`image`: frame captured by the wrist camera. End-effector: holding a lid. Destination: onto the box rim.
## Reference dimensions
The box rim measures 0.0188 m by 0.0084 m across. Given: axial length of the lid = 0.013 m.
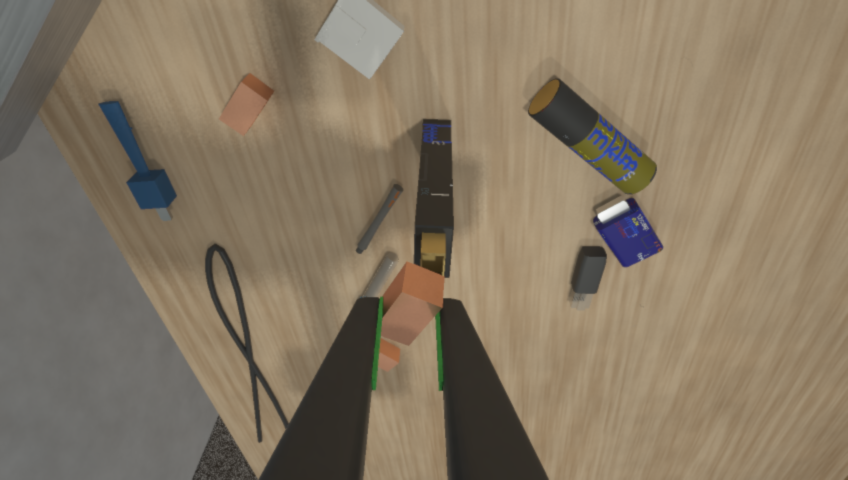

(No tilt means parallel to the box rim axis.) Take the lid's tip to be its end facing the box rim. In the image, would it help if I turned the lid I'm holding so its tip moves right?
No
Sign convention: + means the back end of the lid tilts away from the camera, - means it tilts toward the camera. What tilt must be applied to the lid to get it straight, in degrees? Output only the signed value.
-6
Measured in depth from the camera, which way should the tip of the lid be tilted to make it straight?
Away from the camera
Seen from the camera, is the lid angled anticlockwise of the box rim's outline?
No
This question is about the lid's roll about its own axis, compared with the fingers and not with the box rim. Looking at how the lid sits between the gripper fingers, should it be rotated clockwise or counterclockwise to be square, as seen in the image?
Counterclockwise
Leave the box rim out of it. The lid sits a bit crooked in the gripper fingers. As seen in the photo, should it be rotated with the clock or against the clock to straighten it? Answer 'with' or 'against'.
against
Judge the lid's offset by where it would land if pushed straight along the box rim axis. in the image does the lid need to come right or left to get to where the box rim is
right
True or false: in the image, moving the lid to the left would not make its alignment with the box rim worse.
False
